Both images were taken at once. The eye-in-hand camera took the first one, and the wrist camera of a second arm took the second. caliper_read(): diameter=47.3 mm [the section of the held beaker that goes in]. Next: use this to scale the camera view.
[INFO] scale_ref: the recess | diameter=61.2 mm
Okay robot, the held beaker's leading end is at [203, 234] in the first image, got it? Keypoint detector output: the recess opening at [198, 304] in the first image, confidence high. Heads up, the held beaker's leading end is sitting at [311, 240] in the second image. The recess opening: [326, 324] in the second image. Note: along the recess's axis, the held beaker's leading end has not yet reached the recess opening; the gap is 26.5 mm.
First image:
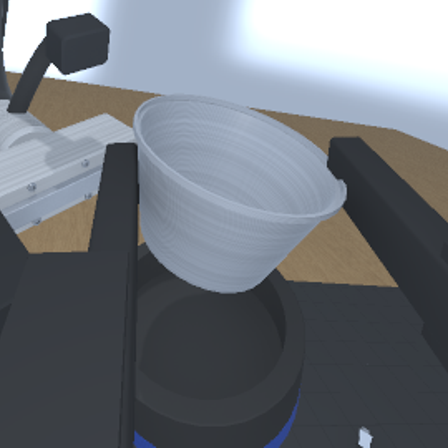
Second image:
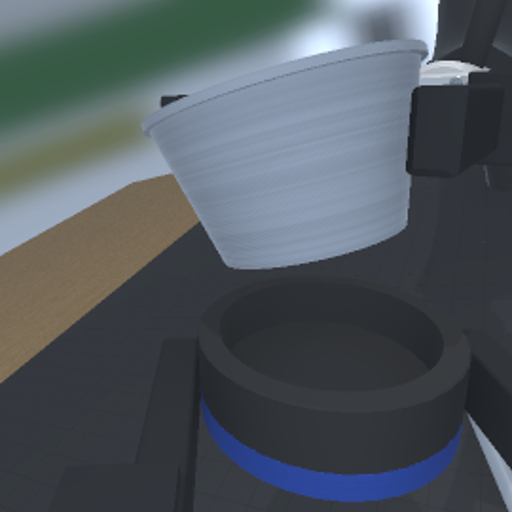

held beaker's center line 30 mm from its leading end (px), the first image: [228, 163]
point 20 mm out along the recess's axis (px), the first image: [199, 261]
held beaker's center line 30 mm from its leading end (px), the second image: [285, 127]
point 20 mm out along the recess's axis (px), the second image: [328, 258]
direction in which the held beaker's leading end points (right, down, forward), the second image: [0.25, 0.96, 0.12]
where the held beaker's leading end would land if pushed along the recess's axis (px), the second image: [309, 330]
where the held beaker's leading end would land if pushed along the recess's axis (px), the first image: [202, 290]
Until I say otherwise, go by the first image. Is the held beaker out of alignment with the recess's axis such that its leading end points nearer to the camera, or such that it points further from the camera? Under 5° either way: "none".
none
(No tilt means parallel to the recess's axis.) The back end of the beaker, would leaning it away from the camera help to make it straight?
No
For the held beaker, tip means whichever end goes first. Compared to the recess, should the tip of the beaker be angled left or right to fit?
Right.
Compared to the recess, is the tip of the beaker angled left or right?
Left.
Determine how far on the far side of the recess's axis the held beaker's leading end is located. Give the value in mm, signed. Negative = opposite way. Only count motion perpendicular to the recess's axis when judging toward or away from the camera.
5.9
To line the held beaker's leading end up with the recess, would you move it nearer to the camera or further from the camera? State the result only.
nearer
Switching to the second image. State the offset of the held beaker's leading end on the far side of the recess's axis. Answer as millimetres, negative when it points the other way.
-4.0
